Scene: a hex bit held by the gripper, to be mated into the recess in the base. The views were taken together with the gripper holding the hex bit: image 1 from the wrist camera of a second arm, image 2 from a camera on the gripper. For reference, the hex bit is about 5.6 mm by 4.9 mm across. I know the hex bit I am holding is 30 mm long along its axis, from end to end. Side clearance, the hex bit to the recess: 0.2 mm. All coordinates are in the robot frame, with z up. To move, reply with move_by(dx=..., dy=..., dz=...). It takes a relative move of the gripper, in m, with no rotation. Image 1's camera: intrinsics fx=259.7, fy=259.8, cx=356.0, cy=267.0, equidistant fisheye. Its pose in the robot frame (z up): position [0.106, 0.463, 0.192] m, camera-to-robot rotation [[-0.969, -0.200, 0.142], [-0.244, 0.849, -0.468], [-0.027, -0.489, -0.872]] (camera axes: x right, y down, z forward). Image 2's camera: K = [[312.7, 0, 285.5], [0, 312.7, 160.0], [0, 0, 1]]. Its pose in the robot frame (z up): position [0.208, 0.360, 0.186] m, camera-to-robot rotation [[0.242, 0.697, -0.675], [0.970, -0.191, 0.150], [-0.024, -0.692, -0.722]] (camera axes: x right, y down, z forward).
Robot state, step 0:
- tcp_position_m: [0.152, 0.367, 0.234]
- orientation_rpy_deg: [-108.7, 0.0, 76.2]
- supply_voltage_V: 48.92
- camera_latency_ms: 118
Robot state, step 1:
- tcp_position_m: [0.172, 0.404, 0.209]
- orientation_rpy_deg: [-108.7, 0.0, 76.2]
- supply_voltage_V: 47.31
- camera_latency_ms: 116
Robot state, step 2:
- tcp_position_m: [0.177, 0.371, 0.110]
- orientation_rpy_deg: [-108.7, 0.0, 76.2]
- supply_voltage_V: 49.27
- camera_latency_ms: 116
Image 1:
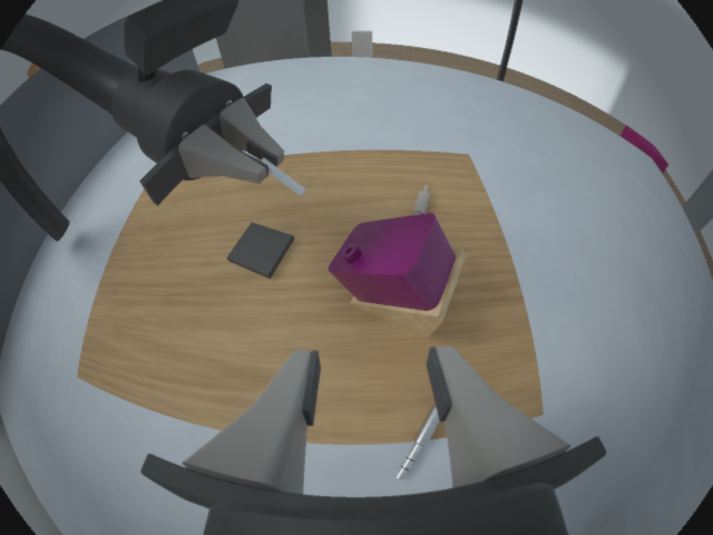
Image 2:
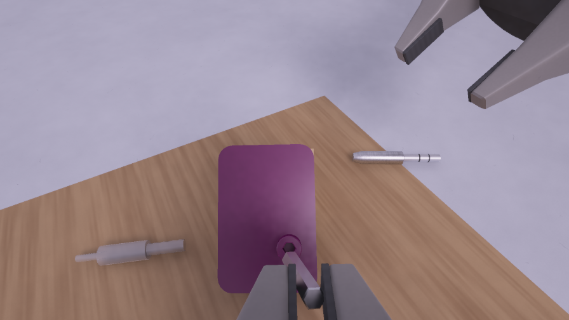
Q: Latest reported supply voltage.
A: 49.27 V
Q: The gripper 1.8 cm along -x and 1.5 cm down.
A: move_by(dx=-0.018, dy=0.000, dz=-0.015)
